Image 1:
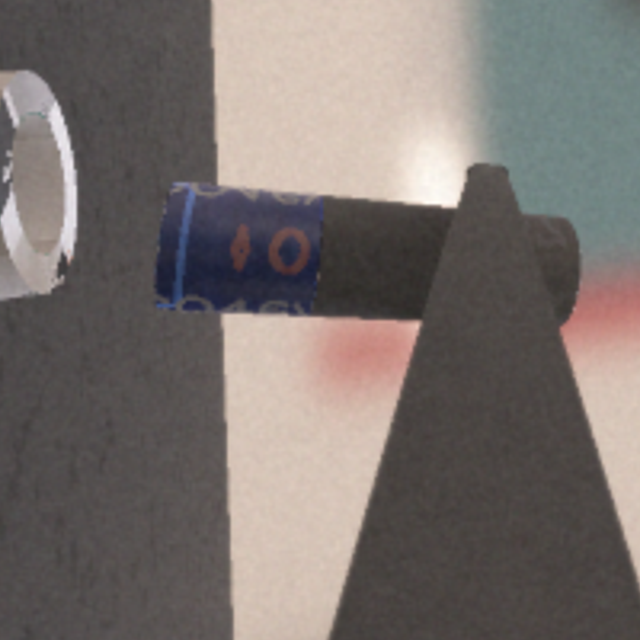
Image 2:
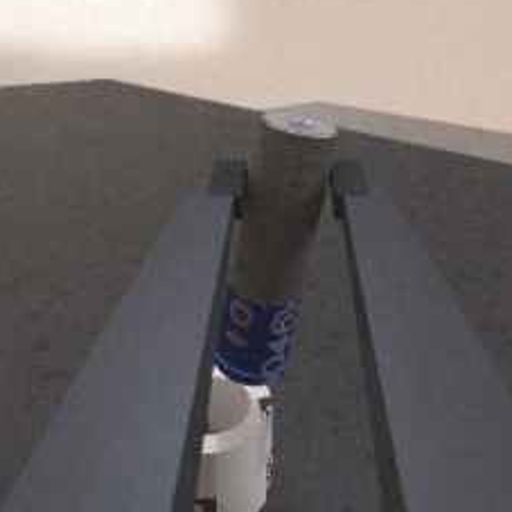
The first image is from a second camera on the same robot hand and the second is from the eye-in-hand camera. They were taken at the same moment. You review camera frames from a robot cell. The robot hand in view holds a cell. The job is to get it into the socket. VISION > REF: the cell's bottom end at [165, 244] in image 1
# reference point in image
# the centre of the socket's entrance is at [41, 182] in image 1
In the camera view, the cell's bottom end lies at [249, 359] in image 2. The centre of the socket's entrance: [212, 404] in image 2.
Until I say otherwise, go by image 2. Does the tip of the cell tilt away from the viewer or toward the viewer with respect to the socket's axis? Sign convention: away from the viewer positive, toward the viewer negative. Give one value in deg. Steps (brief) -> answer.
If it were straight, the cell would be seen about 55° from end-on
It's seen about 52° from end-on
Its back end leans 55 - 52 = 3° toward the viewer, so its tip points away from the viewer
Answer: 3
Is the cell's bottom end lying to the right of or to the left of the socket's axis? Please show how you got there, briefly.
Tip at [249, 359], socket at [212, 404]
Gap along the axis ≈ 17.0 mm
Pushed straight in, it lands at [250, 413]
Its miss has a component of 38.2 px to the right
Scale that way ≈ 3.47 px/mm
Offset = 38.2 / 3.47 = 11.0 mm
Answer: right
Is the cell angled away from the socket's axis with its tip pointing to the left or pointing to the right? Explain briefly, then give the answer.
Tip at [249, 359]
50 mm back along its center line: [284, 195]
If it were straight, that would be at [247, 189]
The difference has a component of 35.9 px to the right
At about 3.75 px/mm, that's 35.9 / 3.75 = 9.6 mm
Its back end leans asin(9.6 / 50) = 11° that way, so its tip points to the left
Answer: left
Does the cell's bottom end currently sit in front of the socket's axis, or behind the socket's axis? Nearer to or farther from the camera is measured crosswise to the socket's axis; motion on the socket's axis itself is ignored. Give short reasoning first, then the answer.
Image 2: tip at [249, 359], socket at [212, 404]
Image 1: tip at [165, 244], socket at [41, 182]
Let g be the gap along the axis, d the offset away from image 2's camera, and s the offset to the right in image 2
s ≈ 11.0 mm
In image 2 it looks 9.7 mm out along the axis: 0.78 g + 0.63 d - 0.03 s = 9.7
In image 1 it looks 16.5 mm out along the axis: 0.95 g + 0.26 d + 0.15 s = 16.5
Solving: g = 17.1 mm, d = -5.2 mm
Answer: in front
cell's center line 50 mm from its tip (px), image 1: [458, 264]
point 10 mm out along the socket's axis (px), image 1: [110, 175]
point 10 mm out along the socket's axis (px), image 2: [211, 373]
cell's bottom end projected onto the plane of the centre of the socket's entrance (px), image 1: [50, 257]
